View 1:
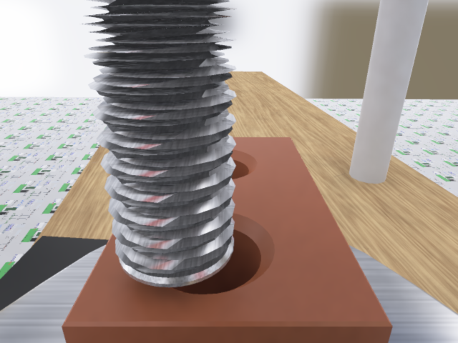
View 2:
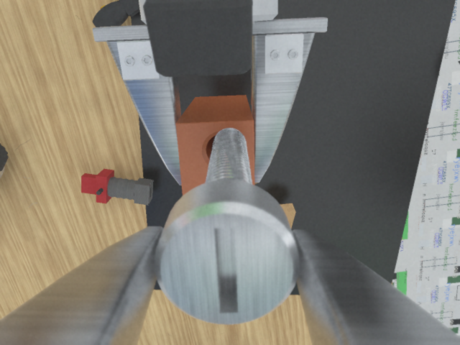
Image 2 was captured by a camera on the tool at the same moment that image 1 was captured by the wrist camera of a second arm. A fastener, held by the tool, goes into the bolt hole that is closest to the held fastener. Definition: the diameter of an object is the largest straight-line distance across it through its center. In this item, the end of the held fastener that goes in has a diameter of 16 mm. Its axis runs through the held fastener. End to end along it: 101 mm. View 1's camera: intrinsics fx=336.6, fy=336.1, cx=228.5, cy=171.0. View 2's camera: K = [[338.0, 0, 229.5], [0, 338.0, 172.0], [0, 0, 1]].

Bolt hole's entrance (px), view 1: (207, 244)
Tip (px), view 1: (177, 249)
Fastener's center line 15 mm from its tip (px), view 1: (169, 147)
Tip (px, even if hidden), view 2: (229, 143)
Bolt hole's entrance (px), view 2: (222, 151)
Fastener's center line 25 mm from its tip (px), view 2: (229, 158)
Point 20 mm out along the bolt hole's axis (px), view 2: (221, 164)
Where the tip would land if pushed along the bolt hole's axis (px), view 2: (229, 141)
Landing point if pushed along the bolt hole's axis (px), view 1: (178, 265)
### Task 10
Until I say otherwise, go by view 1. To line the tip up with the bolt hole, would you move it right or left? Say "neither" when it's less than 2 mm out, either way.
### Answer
Right
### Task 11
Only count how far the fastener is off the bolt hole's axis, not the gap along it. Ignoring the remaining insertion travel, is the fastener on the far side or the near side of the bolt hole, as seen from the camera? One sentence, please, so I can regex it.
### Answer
It is on the near side.
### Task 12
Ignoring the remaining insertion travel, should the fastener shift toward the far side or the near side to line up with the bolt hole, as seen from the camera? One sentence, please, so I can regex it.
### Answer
It should shift toward the far side.
